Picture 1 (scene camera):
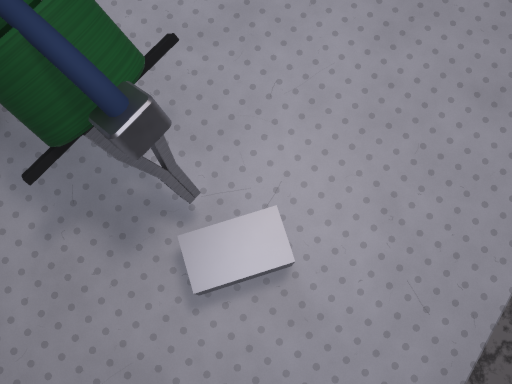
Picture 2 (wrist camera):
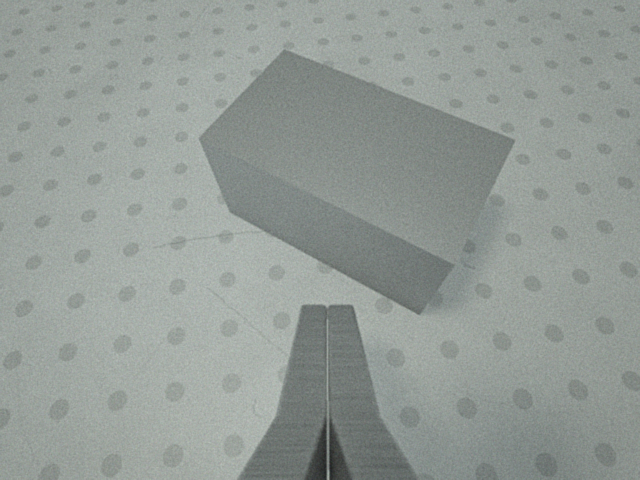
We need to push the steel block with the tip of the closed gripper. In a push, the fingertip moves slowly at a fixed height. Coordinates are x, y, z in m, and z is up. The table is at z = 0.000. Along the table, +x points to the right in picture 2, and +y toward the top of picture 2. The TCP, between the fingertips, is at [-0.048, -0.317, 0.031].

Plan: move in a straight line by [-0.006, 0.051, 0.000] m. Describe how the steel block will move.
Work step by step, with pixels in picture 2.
The push goes from [327, 336] to [304, 154].
In picture 2, it goes mostly up.
The center of mass is at [351, 181]. Projected to the push's height, it's at [353, 156].
The push's line passes left of the center of mass.
Pushing up, left of the center of mass, turns it clockwise.
Answer: It slides, and turns clockwise by about 25° (seen from above).
